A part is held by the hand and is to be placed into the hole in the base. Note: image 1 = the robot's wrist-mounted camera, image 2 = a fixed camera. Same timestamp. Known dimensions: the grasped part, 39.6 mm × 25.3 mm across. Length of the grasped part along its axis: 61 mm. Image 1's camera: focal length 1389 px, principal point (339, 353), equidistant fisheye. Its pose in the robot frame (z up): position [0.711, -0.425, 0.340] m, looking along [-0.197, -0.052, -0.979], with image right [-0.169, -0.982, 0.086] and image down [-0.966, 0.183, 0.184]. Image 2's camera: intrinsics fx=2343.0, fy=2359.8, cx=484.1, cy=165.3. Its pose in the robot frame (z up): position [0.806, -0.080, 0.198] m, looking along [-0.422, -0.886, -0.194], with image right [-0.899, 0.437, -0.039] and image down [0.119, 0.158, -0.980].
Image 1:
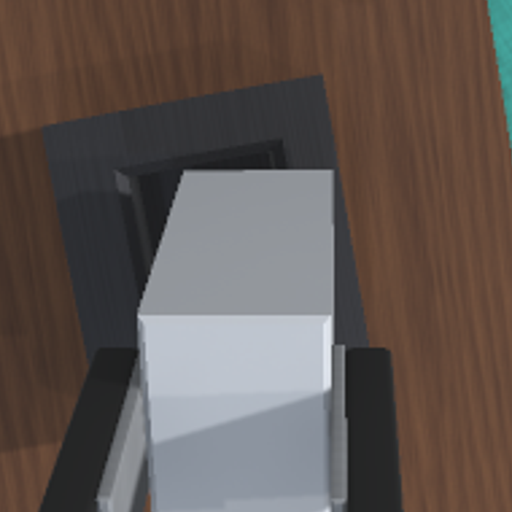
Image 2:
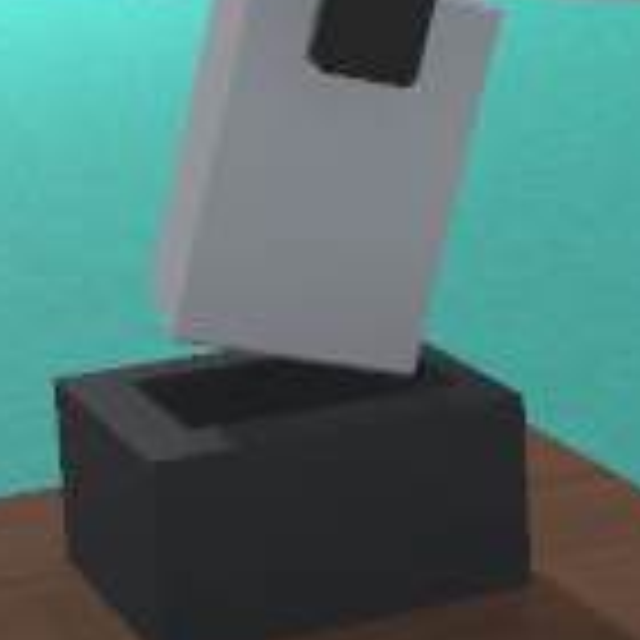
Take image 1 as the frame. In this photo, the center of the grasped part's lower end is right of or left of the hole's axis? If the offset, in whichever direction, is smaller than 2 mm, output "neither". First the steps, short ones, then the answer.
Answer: Tip at (261, 276), hole at (220, 275)
Gap along the axis ≈ 6.1 mm
Pushed straight in, it lands at (259, 271)
Its miss has a component of 39.4 px right
Scale that way ≈ 5.57 px/mm
Offset = 39.4 / 5.57 = 7.1 mm
=> right
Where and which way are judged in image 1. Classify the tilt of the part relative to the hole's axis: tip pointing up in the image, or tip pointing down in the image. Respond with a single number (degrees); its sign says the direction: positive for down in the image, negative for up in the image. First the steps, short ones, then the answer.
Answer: Tip at (261, 276)
50 mm back along its center line: (243, 411)
If it were straight, that would be at (271, 322)
The difference has a component of 91.5 px down in the image
At about 6.95 px/mm, that's 91.5 / 6.95 = 13.2 mm
Its tail end leans asin(13.2 / 50) = 15° that way, so its tip points up in the image
=> -15
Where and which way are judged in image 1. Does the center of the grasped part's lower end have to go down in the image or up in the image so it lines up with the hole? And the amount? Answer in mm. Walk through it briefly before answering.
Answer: Tip at (261, 276), hole at (220, 275)
Gap along the axis ≈ 6.1 mm
Pushed straight in, it lands at (259, 271)
Its miss has a component of 3.7 px up in the image
Scale that way ≈ 5.53 px/mm
Offset = 3.7 / 5.53 = 0.7 mm
=> down, 0.7 mm
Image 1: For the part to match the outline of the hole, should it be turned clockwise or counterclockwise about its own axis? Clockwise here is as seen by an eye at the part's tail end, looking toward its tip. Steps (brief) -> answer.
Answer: Across its tip, its midline runs from (194, 276) to (327, 276)
Matched to the hole, that would run from (195, 286) to (326, 266)
So it's rolled about 9° clockwise
=> counterclockwise
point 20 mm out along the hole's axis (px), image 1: (220, 291)
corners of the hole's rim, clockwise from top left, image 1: (127, 178), (272, 151), (312, 371), (170, 398)
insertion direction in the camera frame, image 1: [-0.09, -0.18, 0.98]
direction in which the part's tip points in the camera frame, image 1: [0.00, -0.44, 0.90]
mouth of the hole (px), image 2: (292, 382)
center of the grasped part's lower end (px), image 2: (277, 334)
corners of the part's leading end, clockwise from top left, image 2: (153, 295), (371, 328), (405, 375), (176, 342)
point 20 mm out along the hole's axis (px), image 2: (285, 259)
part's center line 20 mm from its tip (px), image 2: (305, 217)
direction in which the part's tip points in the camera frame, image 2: [-0.24, 0.95, 0.20]
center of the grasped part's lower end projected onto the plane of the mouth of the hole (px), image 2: (280, 371)
